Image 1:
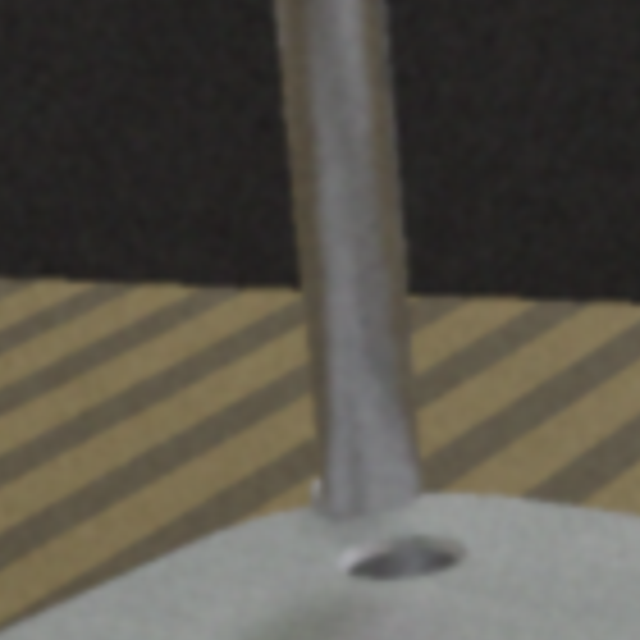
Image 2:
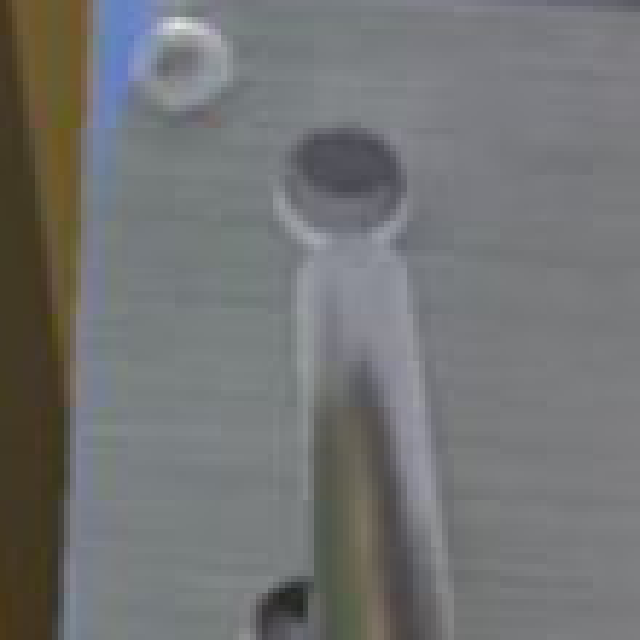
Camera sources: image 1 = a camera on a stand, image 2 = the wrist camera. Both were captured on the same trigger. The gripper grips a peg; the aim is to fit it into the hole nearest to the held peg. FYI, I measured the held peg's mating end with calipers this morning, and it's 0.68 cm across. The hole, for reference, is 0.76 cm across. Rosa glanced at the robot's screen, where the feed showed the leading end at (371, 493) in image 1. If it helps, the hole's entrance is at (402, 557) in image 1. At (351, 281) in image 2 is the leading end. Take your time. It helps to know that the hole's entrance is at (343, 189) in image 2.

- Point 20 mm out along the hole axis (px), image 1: (372, 270)
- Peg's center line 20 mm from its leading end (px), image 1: (347, 207)
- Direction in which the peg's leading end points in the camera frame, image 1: [0.08, 0.92, 0.39]
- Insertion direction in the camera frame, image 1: [0.10, 0.95, 0.29]
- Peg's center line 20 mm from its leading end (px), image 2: (368, 465)
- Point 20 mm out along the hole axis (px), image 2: (329, 330)
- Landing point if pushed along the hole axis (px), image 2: (355, 242)
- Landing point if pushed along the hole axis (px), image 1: (380, 575)
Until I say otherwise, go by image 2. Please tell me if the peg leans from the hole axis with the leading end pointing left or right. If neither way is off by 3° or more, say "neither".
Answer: Left
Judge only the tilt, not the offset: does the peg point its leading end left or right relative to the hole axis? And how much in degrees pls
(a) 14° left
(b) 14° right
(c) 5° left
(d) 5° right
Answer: c
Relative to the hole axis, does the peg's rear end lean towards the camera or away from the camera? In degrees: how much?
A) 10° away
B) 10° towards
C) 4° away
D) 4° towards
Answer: C
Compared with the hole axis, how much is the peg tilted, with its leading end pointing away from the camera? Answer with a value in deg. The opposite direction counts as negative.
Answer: -4
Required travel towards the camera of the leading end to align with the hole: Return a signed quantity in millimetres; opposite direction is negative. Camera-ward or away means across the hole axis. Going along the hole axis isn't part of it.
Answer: 4
